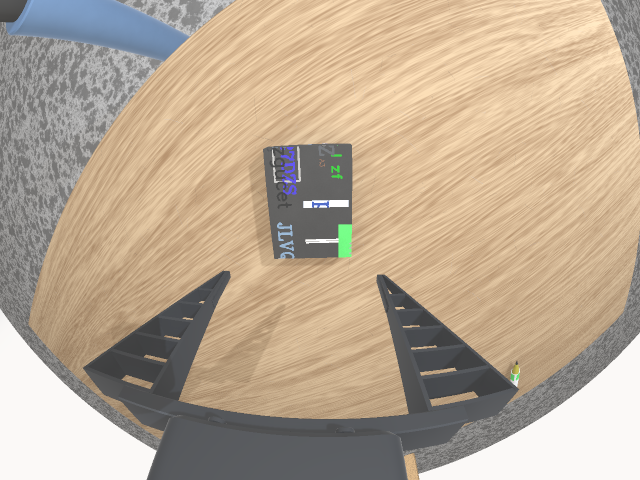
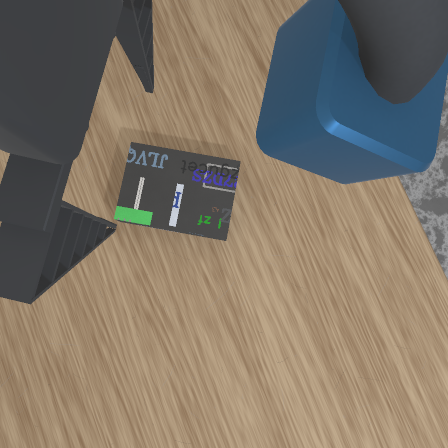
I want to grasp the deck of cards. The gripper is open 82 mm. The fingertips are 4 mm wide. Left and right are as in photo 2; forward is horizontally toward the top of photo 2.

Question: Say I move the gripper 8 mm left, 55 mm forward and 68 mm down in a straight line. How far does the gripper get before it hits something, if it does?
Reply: About 79 mm
